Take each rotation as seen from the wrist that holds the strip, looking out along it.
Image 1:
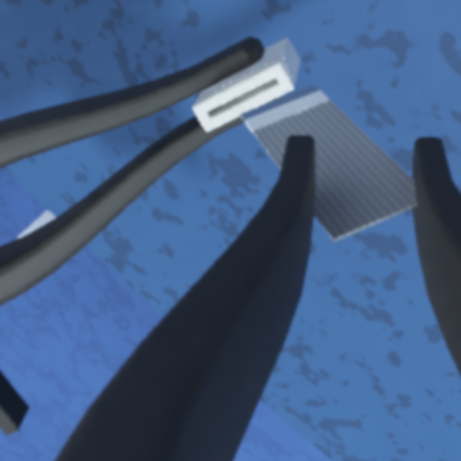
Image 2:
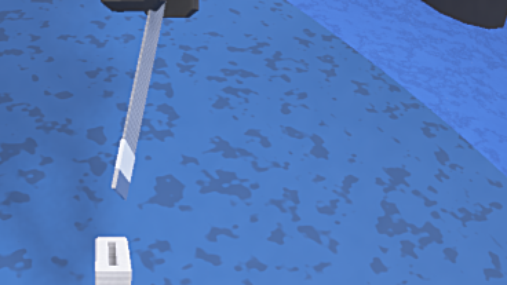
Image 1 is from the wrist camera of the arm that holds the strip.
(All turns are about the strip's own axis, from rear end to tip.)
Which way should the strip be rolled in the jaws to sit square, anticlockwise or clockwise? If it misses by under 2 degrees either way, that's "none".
Clockwise
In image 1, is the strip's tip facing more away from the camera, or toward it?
Away
